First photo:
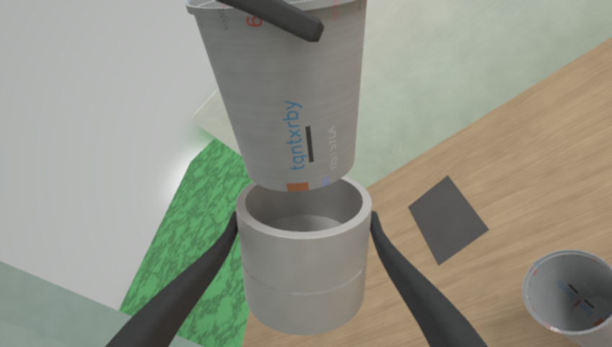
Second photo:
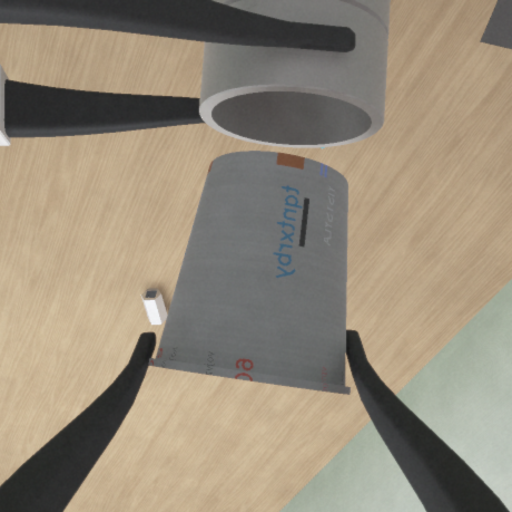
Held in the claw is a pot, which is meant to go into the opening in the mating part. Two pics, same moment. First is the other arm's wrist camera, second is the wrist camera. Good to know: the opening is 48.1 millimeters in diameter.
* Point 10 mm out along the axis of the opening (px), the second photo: (288, 154)
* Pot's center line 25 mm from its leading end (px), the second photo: (266, 261)
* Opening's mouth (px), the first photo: (304, 197)
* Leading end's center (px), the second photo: (278, 179)
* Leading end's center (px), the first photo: (300, 160)
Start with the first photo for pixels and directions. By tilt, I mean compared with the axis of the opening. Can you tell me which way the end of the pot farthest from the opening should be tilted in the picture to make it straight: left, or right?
Right
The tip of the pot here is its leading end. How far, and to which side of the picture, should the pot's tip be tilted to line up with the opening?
5° to the left
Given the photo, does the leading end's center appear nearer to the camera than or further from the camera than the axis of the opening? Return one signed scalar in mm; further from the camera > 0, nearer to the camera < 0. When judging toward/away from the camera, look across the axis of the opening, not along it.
-2.9
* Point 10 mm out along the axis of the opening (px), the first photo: (303, 176)
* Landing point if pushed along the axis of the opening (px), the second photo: (282, 119)
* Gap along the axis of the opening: 18.1 mm
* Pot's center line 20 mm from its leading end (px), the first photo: (294, 111)
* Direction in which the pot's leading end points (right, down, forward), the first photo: [0.09, 0.85, 0.52]
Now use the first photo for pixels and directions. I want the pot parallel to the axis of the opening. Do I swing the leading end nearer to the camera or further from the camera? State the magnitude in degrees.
Nearer, 6°
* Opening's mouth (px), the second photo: (290, 121)
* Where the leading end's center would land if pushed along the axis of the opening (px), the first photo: (300, 201)
